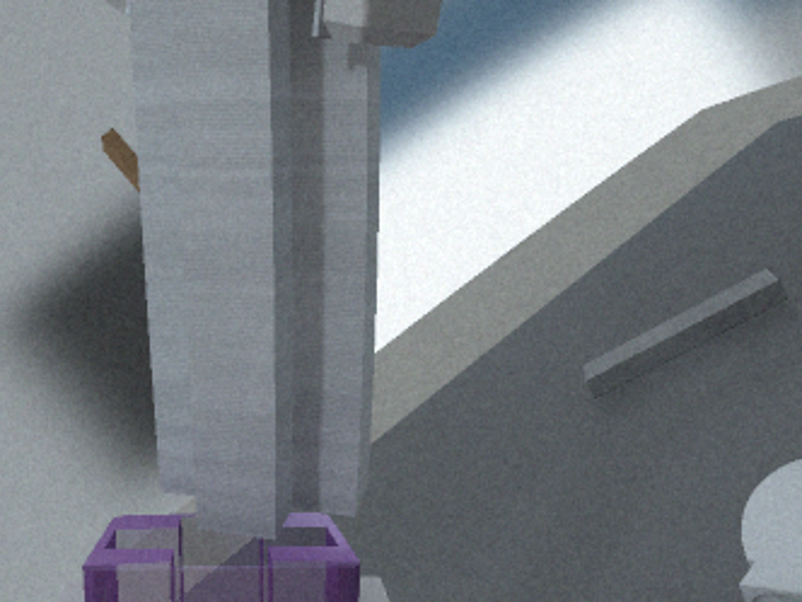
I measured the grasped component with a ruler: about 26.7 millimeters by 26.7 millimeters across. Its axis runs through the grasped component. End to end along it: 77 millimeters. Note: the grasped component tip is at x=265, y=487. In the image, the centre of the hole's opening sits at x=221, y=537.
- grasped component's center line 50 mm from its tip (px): x=259, y=106
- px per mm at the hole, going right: 8.1
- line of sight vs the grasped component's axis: 63°
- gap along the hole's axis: 4.4 mm
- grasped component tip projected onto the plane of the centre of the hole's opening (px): x=265, y=518

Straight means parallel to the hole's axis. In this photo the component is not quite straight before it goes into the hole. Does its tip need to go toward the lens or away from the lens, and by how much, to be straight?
Toward the lens, 17°

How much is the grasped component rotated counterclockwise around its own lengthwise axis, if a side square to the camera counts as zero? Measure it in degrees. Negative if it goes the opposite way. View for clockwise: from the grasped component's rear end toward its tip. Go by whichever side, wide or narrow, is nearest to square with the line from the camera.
-16

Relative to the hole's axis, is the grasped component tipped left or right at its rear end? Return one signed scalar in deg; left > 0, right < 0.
1

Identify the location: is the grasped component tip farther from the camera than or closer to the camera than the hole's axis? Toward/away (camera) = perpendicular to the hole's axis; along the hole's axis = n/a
farther

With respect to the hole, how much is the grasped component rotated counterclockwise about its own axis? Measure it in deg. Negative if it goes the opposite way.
-19

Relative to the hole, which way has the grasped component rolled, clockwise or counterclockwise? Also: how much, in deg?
clockwise, 19°
